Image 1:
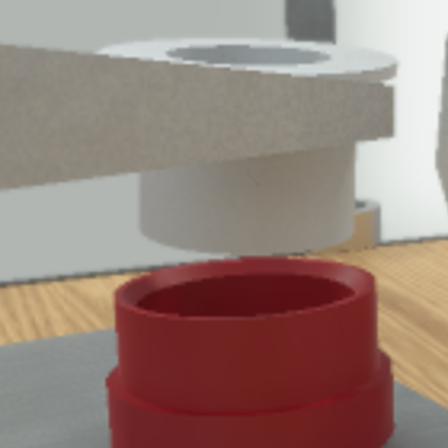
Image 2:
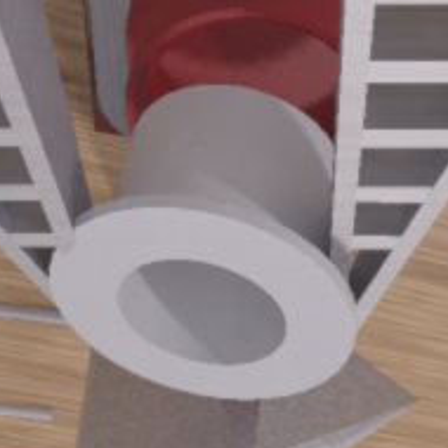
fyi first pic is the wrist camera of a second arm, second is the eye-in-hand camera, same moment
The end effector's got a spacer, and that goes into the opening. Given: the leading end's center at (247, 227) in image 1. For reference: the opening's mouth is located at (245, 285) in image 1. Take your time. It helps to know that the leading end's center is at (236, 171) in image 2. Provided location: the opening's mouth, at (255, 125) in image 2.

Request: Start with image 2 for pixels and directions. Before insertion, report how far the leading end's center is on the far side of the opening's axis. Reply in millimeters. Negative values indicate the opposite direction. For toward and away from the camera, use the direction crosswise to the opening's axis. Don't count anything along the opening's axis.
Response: 0.2

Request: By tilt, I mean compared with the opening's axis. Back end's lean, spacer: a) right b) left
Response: b

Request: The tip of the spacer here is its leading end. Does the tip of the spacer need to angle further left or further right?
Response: Further left

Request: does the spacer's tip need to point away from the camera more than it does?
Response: yes

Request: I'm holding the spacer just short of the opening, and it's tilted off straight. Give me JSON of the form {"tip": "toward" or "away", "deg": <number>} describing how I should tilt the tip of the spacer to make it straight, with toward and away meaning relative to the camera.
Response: {"tip": "away", "deg": 2.5}
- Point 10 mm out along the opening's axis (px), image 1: (242, 220)
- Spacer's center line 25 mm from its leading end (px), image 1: (249, 59)
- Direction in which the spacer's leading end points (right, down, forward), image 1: [-0.03, 0.97, 0.25]
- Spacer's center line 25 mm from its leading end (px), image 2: (202, 312)
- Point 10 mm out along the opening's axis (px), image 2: (247, 176)
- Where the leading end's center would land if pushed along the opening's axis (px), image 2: (243, 125)
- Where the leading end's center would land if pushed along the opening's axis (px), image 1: (250, 287)
